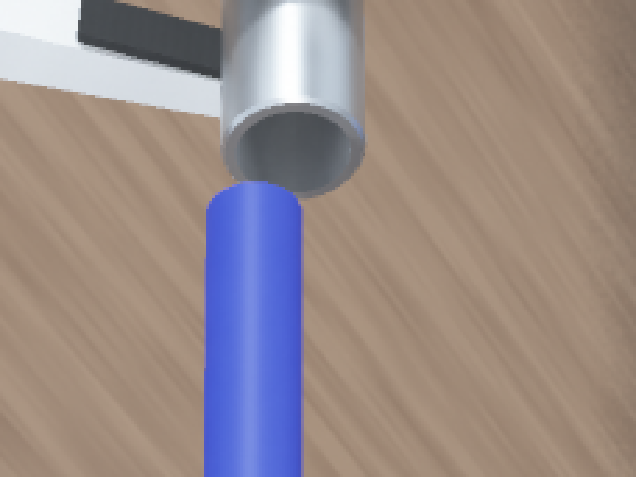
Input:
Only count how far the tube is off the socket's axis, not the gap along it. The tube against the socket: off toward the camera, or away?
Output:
toward the camera

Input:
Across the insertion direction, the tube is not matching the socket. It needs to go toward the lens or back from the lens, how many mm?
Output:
Back from the lens, 3.7 mm.

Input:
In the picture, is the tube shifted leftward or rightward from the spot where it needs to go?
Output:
It's shifted leftward.
